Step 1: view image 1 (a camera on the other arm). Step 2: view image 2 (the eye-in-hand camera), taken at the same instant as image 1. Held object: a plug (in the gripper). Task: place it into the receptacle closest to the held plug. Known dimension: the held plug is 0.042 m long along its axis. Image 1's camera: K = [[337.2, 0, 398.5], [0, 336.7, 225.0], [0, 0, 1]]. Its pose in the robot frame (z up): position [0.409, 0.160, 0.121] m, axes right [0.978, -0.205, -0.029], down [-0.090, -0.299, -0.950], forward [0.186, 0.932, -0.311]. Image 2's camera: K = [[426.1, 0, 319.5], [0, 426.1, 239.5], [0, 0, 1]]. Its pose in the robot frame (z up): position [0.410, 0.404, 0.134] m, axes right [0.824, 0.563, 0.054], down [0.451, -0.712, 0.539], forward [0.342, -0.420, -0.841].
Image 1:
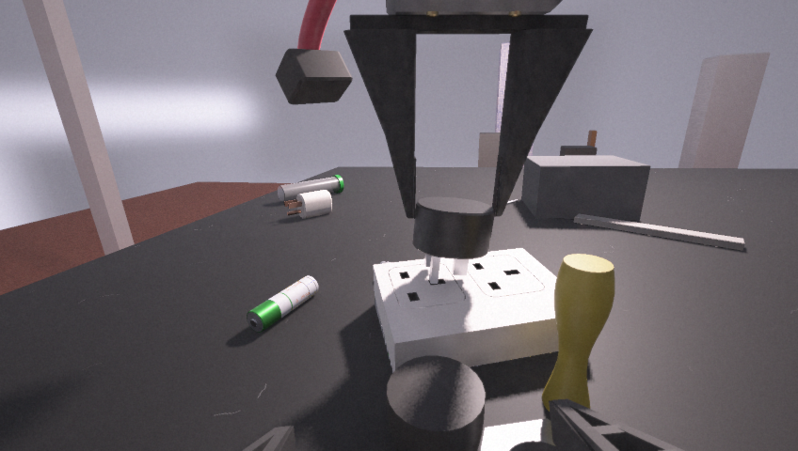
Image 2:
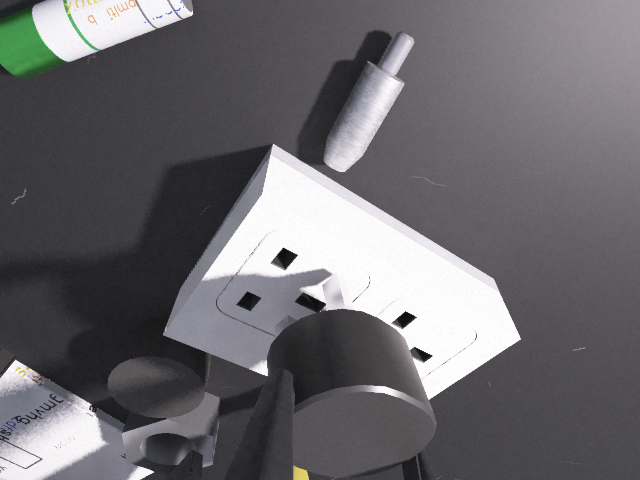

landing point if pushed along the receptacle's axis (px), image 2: (330, 307)
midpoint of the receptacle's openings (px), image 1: (424, 283)
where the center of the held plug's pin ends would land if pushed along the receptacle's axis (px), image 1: (446, 278)
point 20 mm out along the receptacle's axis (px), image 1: (425, 253)
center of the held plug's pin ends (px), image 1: (446, 273)
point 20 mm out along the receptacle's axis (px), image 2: (287, 343)
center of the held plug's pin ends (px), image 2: (330, 314)
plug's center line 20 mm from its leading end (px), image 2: (341, 365)
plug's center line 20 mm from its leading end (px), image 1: (450, 241)

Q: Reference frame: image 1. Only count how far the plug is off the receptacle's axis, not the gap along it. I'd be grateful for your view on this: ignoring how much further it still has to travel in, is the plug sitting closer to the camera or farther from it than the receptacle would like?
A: farther

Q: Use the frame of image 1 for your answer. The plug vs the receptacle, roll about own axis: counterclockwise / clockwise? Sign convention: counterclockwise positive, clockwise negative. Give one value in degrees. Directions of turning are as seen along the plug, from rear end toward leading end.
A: -9.7

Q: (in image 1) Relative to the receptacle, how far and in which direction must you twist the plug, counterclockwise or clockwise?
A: Twist it 9.7° counterclockwise.
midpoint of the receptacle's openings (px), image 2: (291, 293)
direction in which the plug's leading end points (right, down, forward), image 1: [-0.07, 0.95, 0.30]

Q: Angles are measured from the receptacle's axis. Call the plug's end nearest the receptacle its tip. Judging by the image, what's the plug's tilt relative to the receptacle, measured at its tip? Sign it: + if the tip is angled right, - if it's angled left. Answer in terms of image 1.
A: -3.7°

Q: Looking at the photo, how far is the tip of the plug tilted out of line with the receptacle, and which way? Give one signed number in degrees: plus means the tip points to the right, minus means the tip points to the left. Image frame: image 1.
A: -3.7°

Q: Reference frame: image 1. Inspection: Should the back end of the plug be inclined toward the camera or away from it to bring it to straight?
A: The back end should be inclined 7.4° toward the camera.

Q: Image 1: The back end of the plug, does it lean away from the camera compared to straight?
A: Yes

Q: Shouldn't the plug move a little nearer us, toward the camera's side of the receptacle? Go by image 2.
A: Yes

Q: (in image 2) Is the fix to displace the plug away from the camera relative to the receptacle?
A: No
